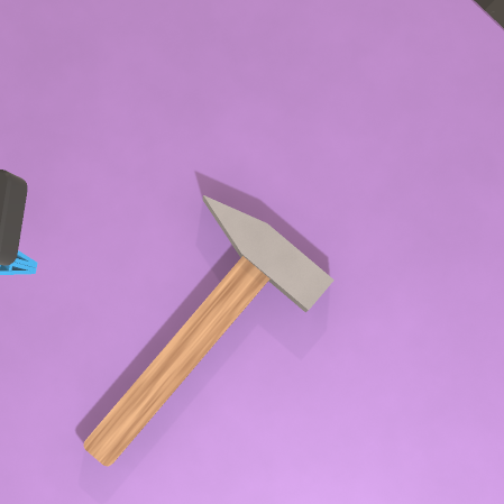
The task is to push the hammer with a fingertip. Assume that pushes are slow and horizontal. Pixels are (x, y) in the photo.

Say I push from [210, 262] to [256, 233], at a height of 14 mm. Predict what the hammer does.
It slides, and turns clockwise by about 20° (seen from above).

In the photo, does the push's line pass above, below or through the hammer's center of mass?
Above it

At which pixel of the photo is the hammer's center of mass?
[263, 266]

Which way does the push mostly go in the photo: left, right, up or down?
right
